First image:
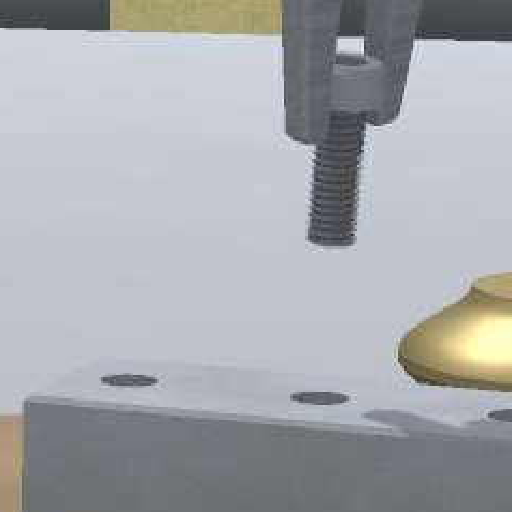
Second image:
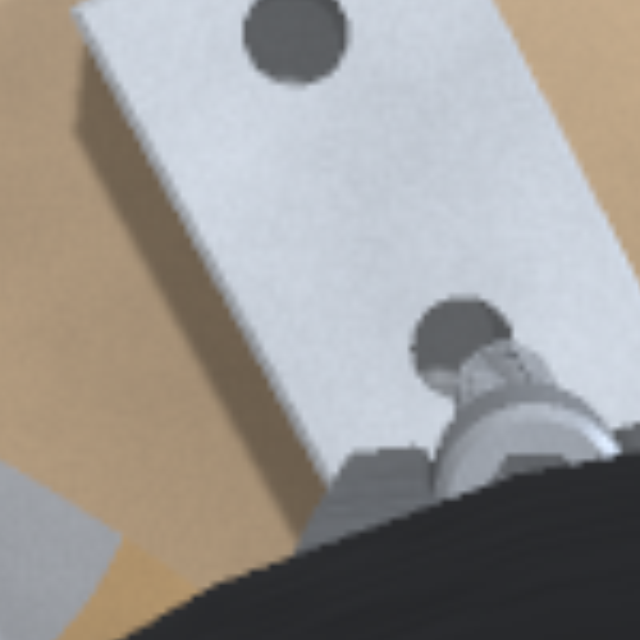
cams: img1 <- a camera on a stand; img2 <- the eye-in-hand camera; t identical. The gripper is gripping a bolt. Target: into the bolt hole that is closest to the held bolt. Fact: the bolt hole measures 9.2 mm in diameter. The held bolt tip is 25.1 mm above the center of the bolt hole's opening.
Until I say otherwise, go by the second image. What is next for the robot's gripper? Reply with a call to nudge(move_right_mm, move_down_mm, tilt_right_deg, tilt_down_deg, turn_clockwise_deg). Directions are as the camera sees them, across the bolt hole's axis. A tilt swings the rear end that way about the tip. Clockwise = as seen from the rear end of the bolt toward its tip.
nudge(-0.3, -1.0, 4, -7, 0)
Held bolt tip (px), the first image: (330, 240)
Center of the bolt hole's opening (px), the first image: (320, 398)
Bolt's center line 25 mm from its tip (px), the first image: (343, 84)
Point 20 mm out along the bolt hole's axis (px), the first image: (324, 272)
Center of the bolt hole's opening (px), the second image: (462, 348)
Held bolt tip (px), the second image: (503, 391)
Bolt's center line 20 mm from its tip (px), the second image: (523, 463)
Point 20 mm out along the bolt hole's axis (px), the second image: (491, 371)
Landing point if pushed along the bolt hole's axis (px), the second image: (466, 359)
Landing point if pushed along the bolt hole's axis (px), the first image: (325, 398)

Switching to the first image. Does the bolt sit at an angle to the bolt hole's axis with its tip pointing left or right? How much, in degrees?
Left, 3°

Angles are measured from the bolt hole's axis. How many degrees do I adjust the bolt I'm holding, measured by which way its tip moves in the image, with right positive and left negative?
3°
